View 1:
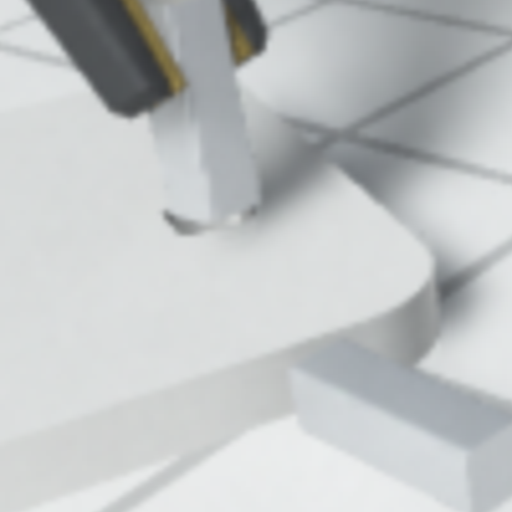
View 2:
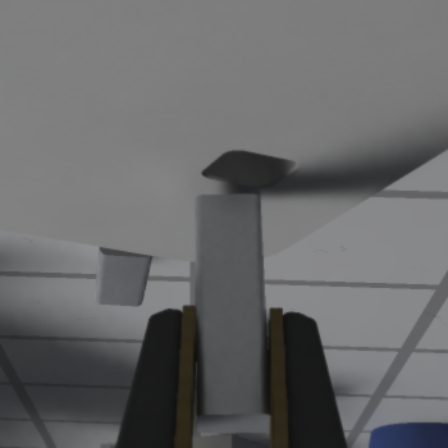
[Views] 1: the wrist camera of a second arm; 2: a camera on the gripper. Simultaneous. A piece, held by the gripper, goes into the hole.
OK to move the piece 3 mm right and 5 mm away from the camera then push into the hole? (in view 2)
No. That move goes the wrong way. Tilt the piece's tail end 2° left and 3° away from the camera, pivoting on its tip. Turn it 25° clockwise, as seen from its tail end. Move the piece 3 mm right and 5 mm toward the camera. Then push it straight in.
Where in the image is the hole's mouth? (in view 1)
[208, 212]
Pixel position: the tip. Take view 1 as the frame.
[216, 206]
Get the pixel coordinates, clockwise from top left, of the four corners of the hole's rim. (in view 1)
[159, 209], [232, 188], [257, 214], [183, 237]
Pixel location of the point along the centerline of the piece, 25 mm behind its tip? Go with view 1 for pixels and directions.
[174, 7]
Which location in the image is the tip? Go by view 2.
[227, 207]
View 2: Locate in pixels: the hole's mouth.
[249, 169]
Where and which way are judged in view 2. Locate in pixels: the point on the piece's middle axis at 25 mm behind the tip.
[233, 409]
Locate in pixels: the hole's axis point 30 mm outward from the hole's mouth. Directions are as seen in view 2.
[248, 420]
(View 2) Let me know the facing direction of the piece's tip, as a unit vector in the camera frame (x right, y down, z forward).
[0.00, -0.82, 0.57]
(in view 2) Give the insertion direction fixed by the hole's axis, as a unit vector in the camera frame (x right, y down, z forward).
[0.04, -0.85, 0.52]
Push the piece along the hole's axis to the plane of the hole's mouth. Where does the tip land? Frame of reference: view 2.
[227, 184]
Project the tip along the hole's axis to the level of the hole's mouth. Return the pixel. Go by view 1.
[221, 229]
